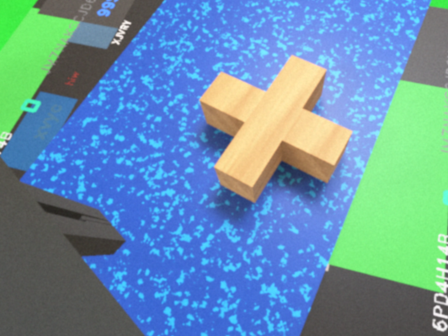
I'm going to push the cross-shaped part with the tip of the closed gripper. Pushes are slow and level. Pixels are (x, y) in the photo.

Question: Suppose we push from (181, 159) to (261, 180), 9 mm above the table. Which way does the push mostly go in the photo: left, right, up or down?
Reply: right

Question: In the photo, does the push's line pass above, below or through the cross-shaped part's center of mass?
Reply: Below it

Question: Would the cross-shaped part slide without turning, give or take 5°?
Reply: No
